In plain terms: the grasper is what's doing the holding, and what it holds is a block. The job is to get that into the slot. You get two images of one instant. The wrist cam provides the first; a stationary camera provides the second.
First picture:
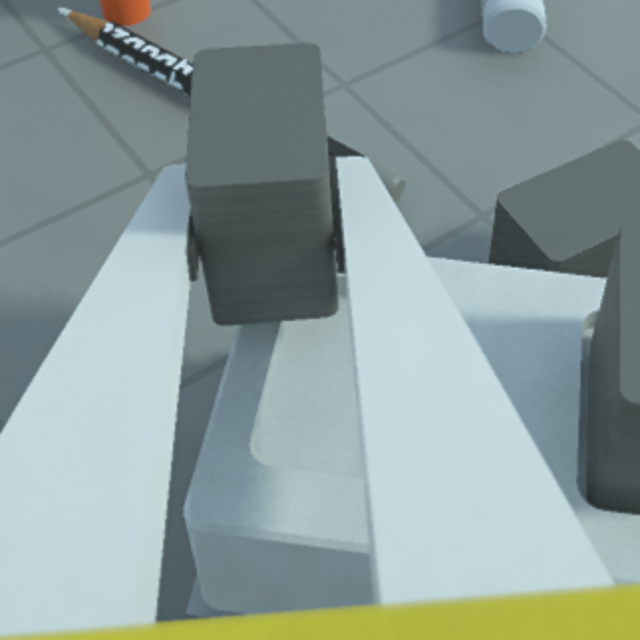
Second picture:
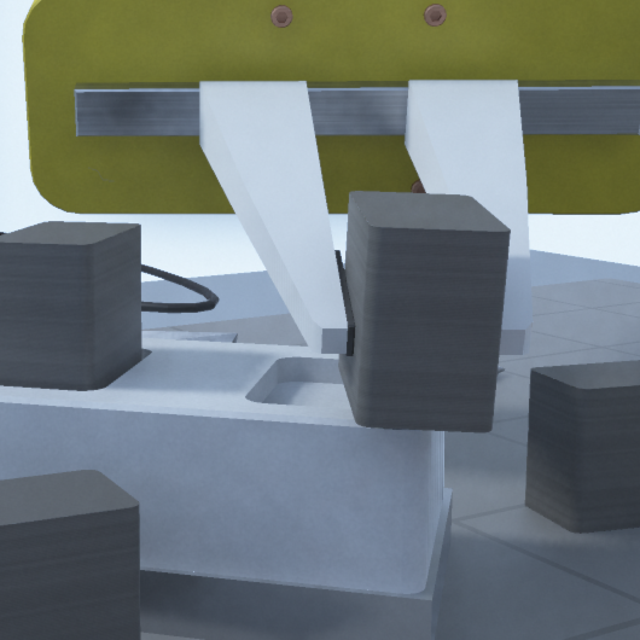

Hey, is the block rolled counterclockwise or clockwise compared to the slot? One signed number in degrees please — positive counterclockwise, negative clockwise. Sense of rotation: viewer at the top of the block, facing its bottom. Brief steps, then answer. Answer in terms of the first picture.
Across its bottom, its midline runs from (214, 252) to (334, 243)
Matched to the slot, that would run from (216, 242) to (333, 253)
So it's rolled about 13° counterclockwise
Answer: 13
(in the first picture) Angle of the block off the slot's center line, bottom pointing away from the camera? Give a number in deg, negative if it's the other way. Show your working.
Bottom at (274, 247)
30 mm back along its center line: (257, 110)
If it were straight, that would be at (264, 118)
The difference has a component of 9.0 px farther from the camera
At about 4.48 px/mm, that's 9.0 / 4.48 = 2.0 mm
Its top leans asin(2.0 / 30) = 4° that way, so its bottom points closer to the camera
Answer: -4
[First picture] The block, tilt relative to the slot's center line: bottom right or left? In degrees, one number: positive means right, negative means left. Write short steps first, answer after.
Bottom at (274, 247)
30 mm back along its center line: (257, 110)
If it were straight, that would be at (264, 118)
The difference has a component of 7.4 px left
At about 6.67 px/mm, that's 7.4 / 6.67 = 1.1 mm
Its top leans asin(1.1 / 30) = 2° that way, so its bottom points right
Answer: 2
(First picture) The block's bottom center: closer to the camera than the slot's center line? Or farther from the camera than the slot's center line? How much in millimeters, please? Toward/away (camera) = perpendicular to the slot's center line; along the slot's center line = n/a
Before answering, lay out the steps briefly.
The first picture: bottom at (274, 247), slot at (346, 369)
The second picture: bottom at (409, 395), slot at (329, 381)
Let g be the gap along the axis, d the offset away from the first picture's camera, and s the offset to the right in the first picture
s ≈ -10.7 mm
In the first picture it looks 20.7 mm out along the axis: 0.57 g + 0.82 d + 0.04 s = 20.7
In the second picture it looks -2.0 mm out along the axis: 0.97 g - 0.23 d - 0.02 s = -2.0
Solving: g = 3.3 mm, d = 23.5 mm
Answer: 23.5 mm farther
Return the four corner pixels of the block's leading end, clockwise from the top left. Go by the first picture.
(217, 186), (330, 178), (339, 317), (211, 327)
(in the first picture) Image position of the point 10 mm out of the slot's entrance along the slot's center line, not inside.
(346, 332)
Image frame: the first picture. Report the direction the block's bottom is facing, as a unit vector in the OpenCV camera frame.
[0.00, 0.73, 0.68]
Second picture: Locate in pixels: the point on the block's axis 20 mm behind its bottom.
(419, 274)
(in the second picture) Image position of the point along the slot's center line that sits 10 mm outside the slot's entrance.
(330, 326)
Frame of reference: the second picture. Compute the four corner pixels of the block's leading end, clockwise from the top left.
(336, 363), (455, 368), (495, 433), (356, 427)
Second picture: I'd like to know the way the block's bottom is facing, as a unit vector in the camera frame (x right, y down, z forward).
[-0.03, 0.97, 0.22]
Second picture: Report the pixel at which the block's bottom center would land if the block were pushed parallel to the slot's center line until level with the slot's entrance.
(409, 415)
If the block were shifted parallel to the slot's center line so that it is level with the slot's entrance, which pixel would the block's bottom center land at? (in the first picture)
(275, 260)
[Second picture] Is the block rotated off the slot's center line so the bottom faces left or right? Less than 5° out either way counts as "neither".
neither
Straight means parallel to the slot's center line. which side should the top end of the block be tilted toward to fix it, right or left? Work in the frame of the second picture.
left
